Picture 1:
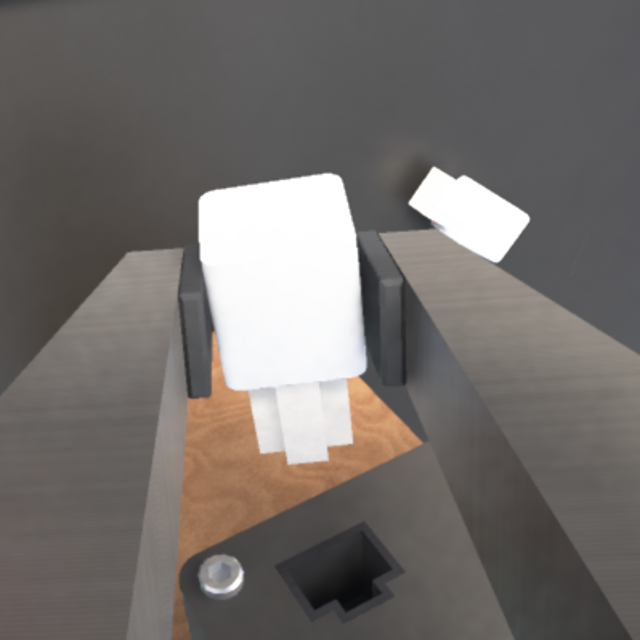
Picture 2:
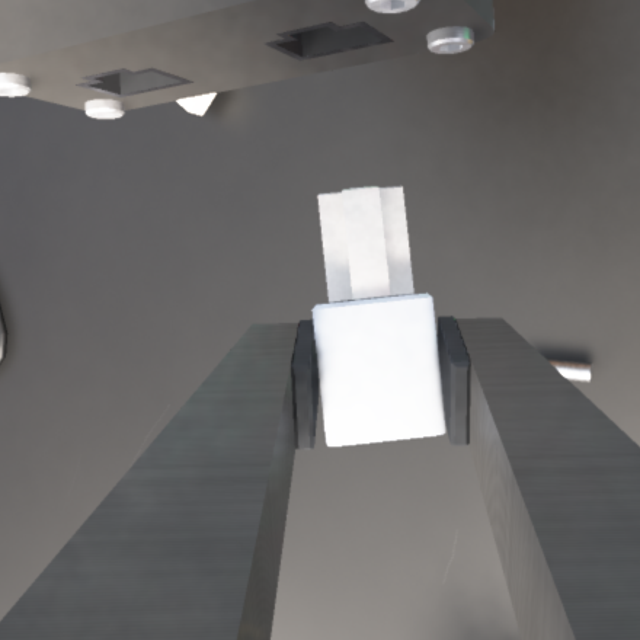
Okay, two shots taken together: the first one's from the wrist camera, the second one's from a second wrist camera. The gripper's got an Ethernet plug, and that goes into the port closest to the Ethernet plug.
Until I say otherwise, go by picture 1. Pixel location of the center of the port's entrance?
(339, 569)
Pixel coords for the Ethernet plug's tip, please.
(303, 430)
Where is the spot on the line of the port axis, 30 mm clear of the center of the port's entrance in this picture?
(330, 411)
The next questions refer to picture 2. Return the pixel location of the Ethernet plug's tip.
(360, 193)
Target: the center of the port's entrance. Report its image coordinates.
(329, 42)
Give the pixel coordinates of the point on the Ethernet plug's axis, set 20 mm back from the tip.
(375, 335)
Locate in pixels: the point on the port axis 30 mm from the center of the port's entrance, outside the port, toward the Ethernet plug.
(342, 270)
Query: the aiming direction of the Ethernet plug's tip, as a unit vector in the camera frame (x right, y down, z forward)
[-0.10, -0.99, 0.03]
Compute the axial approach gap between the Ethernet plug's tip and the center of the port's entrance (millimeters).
19.1
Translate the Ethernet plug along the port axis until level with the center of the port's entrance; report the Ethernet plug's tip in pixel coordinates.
(352, 57)
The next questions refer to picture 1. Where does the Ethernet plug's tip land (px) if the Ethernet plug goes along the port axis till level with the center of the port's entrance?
(311, 523)
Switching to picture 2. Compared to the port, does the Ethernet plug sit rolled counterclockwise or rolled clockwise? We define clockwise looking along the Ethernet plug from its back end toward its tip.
Clockwise
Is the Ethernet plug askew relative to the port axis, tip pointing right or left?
Left
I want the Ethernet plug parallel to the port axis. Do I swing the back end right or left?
Left
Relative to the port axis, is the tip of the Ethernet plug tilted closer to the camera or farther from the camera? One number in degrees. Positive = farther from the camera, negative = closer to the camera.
1
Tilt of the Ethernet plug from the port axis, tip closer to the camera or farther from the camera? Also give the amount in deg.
1° farther
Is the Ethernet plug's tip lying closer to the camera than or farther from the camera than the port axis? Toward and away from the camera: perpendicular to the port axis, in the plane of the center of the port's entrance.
Farther
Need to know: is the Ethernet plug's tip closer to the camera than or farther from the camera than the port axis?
Farther
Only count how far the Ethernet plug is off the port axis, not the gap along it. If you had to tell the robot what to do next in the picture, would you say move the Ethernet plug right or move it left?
I'd say move it left.
